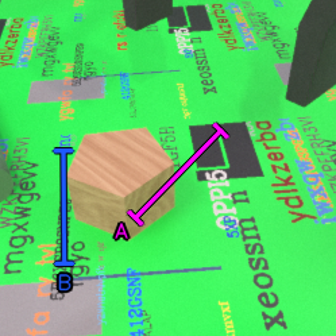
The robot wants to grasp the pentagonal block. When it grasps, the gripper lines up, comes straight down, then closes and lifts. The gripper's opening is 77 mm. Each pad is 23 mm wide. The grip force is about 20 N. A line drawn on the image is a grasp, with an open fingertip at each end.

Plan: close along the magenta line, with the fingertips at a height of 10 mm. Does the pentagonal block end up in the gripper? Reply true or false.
false
